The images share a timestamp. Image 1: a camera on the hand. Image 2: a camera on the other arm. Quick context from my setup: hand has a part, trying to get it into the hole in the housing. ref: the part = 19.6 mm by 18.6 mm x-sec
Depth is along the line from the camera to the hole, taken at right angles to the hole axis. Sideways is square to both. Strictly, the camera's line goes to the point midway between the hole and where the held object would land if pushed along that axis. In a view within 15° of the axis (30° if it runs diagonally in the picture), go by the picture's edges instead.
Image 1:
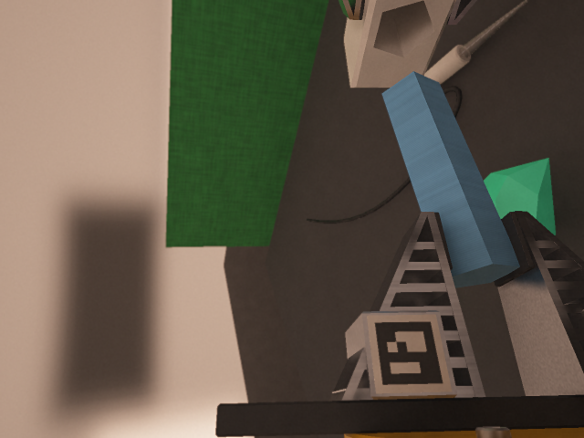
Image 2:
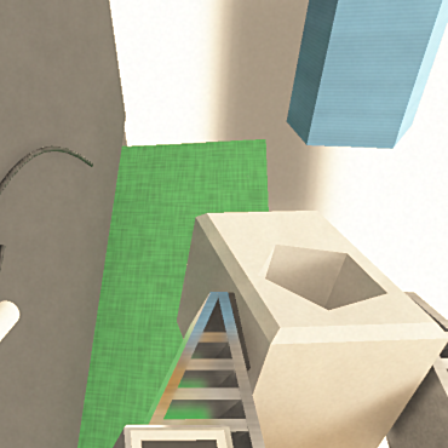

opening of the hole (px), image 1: x=403, y=30
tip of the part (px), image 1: x=408, y=95
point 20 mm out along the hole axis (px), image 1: x=413, y=68
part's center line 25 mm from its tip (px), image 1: x=430, y=151
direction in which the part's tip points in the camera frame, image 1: [-0.12, -0.88, 0.47]
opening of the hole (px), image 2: x=318, y=273
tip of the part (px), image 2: x=347, y=129
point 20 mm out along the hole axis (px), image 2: x=356, y=174
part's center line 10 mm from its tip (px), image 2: x=363, y=66
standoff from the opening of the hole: 25.4 mm
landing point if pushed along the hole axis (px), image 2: x=302, y=254
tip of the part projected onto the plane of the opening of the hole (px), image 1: x=397, y=47
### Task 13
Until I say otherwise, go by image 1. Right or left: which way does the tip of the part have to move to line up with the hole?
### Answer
right
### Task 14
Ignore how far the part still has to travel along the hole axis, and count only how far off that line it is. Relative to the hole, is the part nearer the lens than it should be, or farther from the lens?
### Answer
Farther
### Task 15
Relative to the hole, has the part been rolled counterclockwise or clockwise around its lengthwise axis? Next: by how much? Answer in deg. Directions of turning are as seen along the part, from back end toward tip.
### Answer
counterclockwise, 28°
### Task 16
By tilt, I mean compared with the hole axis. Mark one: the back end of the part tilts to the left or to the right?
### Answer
right
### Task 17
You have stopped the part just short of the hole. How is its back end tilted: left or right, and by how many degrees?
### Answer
Right, 5°
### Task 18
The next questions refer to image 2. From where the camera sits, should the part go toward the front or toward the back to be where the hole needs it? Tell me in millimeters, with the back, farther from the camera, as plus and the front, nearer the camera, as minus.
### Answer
-5.8 mm
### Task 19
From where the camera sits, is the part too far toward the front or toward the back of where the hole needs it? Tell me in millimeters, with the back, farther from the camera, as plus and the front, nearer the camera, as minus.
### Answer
+5.8 mm
